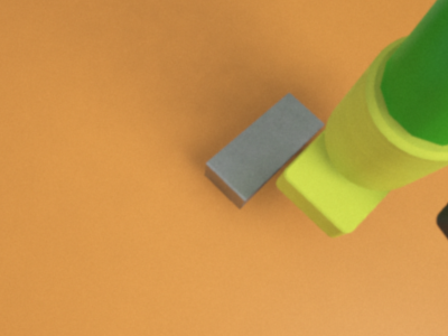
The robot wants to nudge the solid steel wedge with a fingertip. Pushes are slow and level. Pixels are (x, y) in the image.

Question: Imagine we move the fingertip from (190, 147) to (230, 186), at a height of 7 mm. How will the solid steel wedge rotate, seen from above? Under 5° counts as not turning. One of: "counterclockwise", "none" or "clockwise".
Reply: counterclockwise
